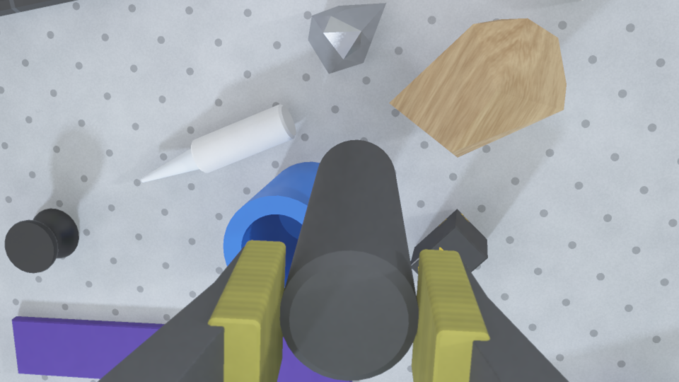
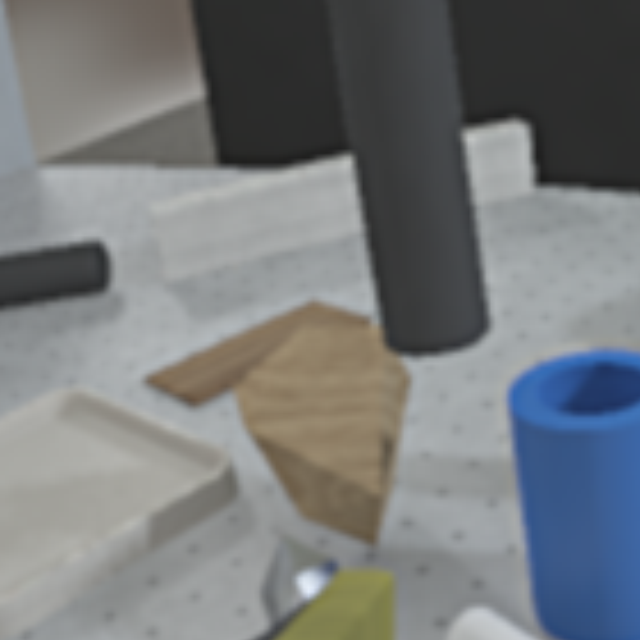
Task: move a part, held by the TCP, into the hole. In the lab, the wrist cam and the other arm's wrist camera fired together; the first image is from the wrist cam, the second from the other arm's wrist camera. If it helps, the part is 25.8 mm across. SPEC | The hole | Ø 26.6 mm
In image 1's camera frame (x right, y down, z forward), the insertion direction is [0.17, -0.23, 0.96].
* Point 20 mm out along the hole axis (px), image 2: (588, 304)
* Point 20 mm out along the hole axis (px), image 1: (262, 269)
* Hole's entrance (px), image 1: (277, 251)
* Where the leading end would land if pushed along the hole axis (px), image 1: (358, 173)
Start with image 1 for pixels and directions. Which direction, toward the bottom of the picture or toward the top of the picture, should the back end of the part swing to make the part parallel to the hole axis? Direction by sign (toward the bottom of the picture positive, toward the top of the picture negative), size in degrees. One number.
-0.1
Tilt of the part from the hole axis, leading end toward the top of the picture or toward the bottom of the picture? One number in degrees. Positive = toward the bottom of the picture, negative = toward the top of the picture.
-0.1
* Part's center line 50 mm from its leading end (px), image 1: (354, 219)
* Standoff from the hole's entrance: 6.0 mm
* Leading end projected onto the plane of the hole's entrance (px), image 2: (442, 366)
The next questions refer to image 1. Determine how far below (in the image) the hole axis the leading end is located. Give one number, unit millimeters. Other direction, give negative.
-28.6
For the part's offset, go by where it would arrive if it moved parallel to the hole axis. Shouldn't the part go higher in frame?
No
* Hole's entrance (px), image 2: (595, 387)
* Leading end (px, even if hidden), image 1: (356, 177)
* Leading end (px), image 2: (438, 342)
